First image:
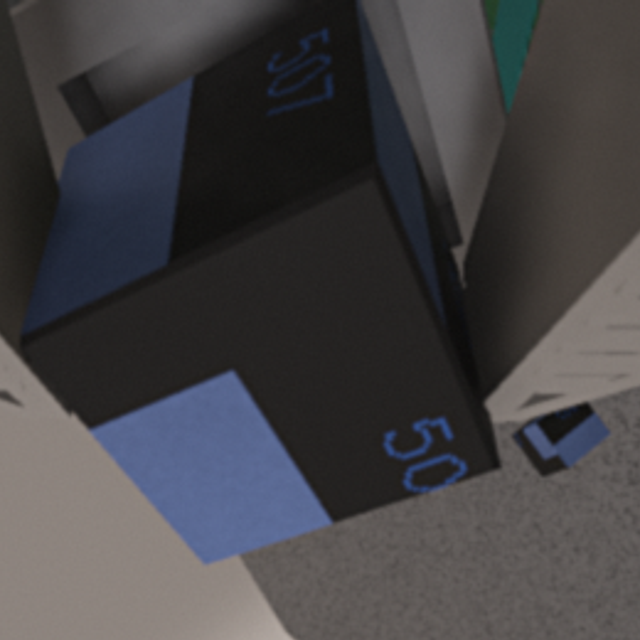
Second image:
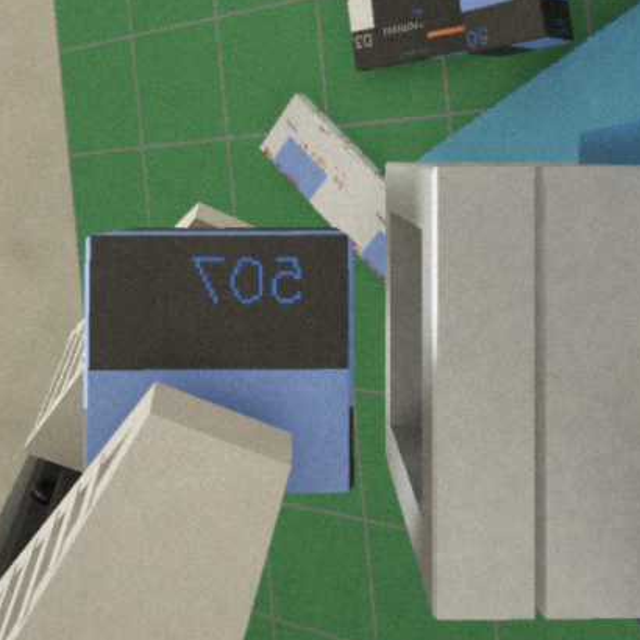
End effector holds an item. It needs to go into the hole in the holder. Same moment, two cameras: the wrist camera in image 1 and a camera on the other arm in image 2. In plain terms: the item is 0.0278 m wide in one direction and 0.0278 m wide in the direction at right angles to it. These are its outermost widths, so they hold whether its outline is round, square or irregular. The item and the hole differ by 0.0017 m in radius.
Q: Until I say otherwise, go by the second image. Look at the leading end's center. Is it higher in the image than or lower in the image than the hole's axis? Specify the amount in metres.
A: 0.000 m
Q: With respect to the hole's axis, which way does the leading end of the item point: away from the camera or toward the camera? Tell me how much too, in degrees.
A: 0°
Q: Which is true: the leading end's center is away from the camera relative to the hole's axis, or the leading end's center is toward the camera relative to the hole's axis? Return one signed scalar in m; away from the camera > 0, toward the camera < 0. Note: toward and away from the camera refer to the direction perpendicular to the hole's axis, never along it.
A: 0.000
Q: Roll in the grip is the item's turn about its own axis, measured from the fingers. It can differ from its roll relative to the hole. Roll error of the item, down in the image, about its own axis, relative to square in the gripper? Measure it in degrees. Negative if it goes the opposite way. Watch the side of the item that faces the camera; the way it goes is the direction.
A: -27
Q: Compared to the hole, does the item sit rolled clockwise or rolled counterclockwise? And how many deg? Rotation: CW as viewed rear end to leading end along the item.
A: counterclockwise, 3°
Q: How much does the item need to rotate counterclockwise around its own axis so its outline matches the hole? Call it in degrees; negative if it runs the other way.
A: -3
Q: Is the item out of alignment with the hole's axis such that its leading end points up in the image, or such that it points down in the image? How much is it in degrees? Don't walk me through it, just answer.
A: 0°
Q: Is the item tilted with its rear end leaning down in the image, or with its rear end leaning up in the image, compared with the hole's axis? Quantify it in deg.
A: 0°
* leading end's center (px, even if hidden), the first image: [273, 209]
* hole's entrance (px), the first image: [273, 170]
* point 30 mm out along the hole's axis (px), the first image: [271, 357]
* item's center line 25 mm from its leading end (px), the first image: [272, 376]
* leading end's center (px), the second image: [346, 341]
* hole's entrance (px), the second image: [404, 342]
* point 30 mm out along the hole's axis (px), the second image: [164, 343]
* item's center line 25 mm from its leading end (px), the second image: [146, 342]
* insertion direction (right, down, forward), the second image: [1.00, 0.00, 0.02]
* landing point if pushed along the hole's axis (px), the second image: [404, 341]
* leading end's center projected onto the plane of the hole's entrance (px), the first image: [274, 171]
